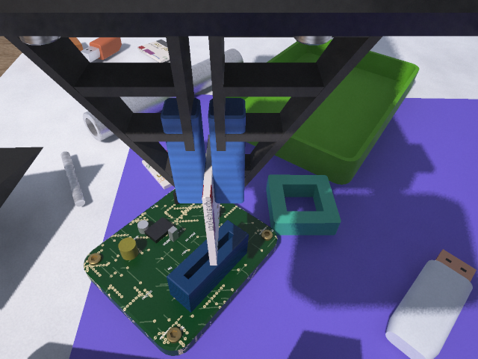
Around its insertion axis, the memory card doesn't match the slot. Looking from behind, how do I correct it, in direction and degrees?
Clockwise by 39°

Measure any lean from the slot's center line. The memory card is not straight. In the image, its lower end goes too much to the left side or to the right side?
right

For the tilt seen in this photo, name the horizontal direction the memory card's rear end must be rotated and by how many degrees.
Right, 2°

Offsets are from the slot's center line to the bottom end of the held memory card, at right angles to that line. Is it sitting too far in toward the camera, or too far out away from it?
Too far in toward the camera

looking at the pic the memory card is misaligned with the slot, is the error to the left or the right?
to the right

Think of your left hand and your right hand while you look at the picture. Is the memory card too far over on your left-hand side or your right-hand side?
It's too far over on the right-hand side.

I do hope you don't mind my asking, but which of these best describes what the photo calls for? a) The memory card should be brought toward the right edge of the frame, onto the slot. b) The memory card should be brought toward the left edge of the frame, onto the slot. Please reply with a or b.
b
